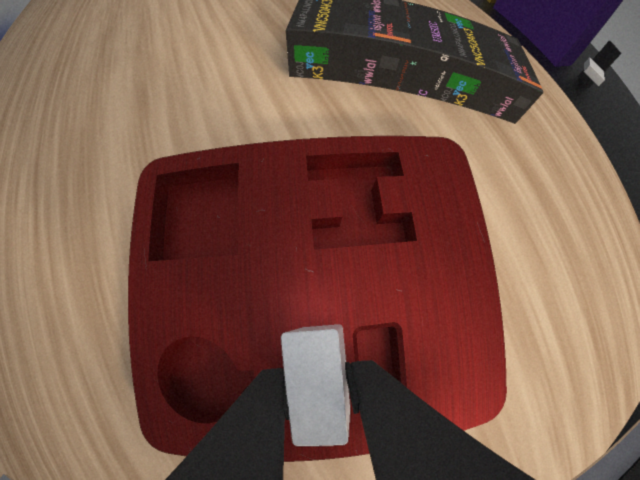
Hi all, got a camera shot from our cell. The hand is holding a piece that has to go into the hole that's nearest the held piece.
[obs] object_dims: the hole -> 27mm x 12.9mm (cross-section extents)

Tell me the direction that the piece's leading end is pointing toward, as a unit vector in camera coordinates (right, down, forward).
[0.12, 0.25, 0.96]

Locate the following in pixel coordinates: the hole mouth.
(381, 371)

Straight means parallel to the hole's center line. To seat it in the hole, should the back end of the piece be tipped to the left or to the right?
right

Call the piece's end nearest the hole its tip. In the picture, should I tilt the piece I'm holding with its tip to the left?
Yes

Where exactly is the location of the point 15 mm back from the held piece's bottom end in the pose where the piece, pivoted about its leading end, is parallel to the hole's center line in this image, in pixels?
(328, 383)

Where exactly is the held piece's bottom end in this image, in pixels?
(325, 371)

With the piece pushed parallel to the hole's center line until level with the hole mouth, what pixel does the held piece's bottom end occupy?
(324, 366)

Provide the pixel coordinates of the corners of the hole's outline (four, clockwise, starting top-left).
(356, 331), (397, 326), (403, 406), (364, 413)

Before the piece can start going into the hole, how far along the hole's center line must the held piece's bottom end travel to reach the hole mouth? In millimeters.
7 mm

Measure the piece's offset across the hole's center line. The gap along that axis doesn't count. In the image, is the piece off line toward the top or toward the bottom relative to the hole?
Toward the top

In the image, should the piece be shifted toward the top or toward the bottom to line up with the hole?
Toward the bottom

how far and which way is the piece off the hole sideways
18 mm left

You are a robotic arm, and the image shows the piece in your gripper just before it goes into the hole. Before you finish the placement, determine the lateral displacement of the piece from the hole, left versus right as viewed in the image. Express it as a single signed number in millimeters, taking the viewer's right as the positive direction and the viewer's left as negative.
-18 mm

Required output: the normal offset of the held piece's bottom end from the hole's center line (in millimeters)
18 mm
